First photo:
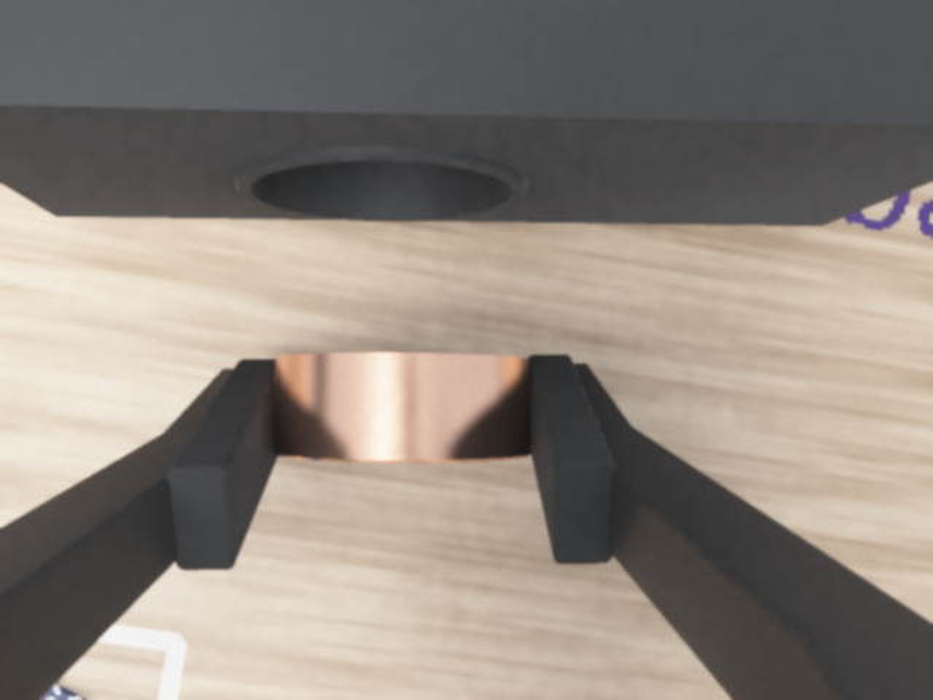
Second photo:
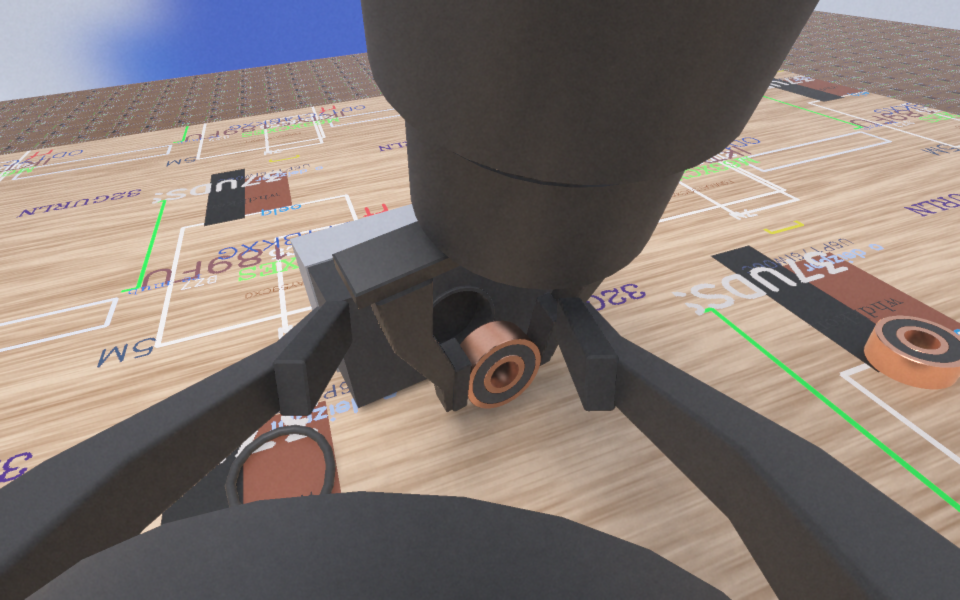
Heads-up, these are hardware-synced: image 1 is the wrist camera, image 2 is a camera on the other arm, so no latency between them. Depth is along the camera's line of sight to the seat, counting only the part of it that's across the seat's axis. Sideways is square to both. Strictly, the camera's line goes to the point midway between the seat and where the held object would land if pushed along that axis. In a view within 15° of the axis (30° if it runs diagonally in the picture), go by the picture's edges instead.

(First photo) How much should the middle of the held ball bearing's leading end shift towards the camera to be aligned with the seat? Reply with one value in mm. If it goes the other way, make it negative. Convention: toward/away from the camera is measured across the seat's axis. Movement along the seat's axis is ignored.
2.5
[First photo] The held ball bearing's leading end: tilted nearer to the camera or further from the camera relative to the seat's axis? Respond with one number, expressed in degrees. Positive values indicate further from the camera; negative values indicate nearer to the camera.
0
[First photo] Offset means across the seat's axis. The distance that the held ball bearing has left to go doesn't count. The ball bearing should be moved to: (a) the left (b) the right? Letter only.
a
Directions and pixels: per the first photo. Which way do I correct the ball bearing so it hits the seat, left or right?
left
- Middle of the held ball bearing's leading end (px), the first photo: [404, 359]
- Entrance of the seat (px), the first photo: [382, 194]
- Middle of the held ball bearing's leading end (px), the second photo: [488, 355]
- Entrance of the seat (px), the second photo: [457, 325]
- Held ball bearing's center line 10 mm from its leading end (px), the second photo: [501, 370]
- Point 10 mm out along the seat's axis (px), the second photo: [468, 338]
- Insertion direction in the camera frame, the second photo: [-0.49, -0.49, 0.72]
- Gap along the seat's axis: 22.1 mm
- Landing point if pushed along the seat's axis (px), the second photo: [463, 327]
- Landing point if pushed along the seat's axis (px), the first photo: [403, 198]
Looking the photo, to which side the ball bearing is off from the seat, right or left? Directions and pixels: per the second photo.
Right
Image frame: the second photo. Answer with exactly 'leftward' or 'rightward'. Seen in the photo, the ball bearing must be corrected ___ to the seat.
leftward
